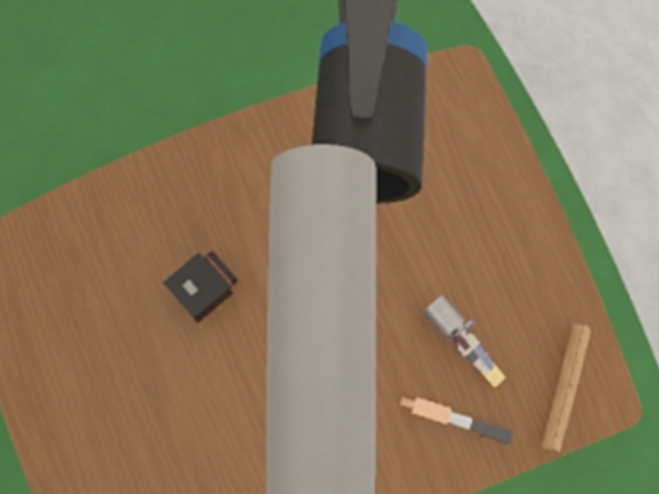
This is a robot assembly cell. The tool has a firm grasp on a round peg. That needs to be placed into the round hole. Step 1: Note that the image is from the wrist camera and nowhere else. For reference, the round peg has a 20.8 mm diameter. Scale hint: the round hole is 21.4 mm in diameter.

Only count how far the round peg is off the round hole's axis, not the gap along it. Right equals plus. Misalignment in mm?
-9.4 mm

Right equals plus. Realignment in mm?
9.4 mm

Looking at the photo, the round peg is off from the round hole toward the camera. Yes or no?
Yes

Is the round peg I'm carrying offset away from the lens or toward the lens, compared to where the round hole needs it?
It's offset toward the lens.

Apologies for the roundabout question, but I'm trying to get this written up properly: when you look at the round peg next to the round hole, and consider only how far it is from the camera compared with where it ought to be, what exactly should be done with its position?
Move it farther from the camera

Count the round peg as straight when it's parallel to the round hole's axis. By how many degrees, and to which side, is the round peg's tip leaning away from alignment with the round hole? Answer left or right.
4 degrees, left

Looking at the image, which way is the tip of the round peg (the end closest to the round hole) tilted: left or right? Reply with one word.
left
